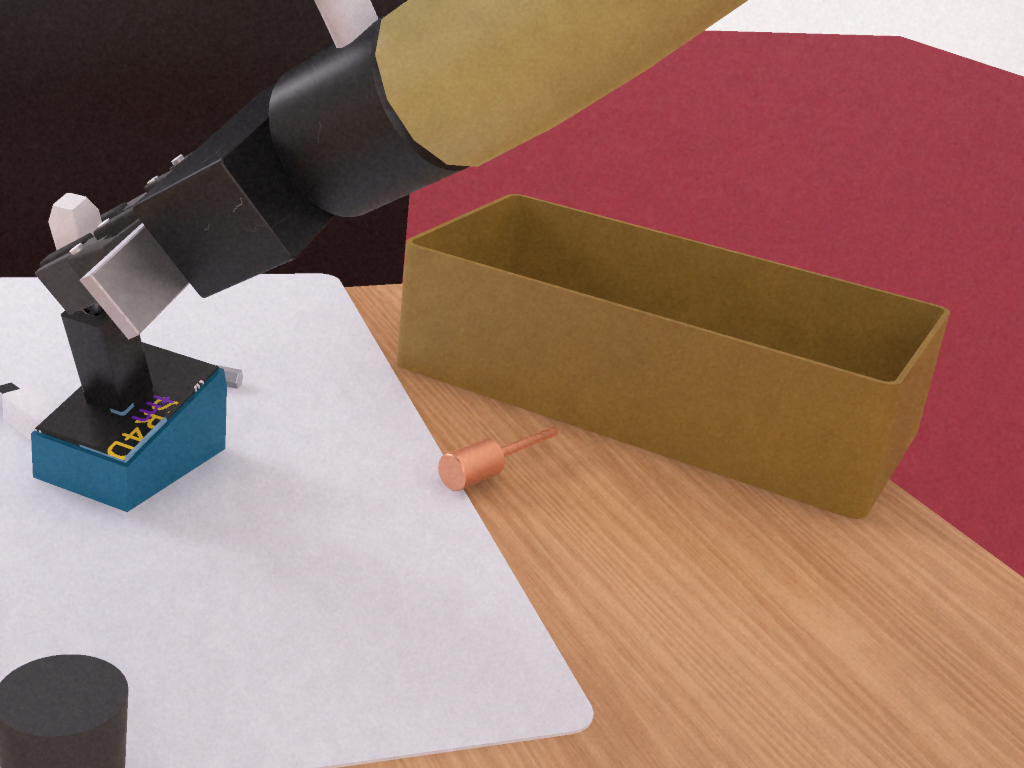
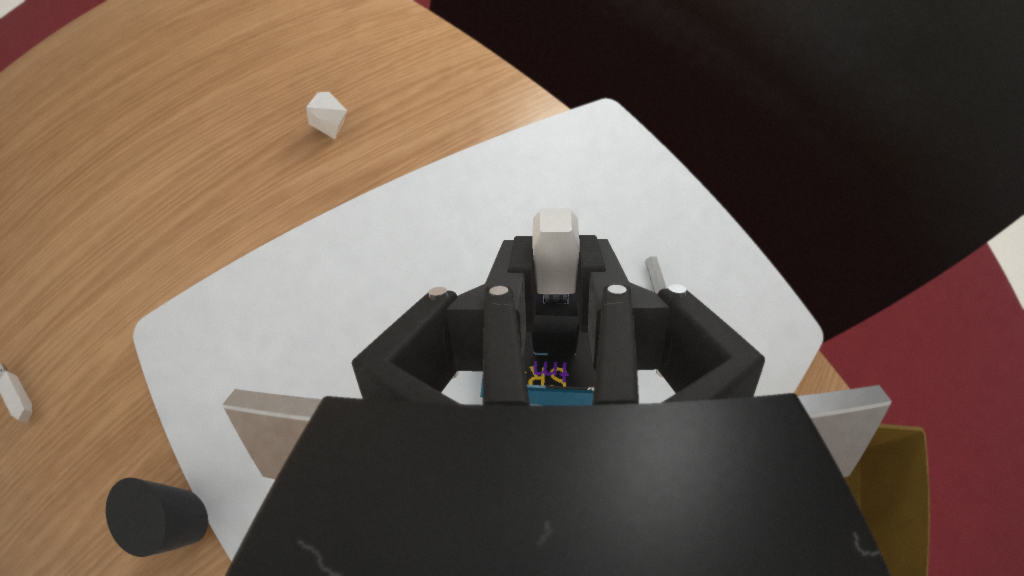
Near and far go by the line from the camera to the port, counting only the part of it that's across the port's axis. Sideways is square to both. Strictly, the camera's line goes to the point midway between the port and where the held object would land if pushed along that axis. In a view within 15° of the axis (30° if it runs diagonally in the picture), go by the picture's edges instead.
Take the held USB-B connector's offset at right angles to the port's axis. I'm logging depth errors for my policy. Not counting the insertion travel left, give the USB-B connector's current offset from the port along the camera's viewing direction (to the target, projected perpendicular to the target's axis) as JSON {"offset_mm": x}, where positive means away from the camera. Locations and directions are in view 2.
{"offset_mm": -1}
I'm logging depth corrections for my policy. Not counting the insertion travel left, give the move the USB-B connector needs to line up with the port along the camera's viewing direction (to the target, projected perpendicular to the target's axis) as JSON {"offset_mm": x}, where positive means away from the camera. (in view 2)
{"offset_mm": 1}
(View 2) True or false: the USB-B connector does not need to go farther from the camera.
False
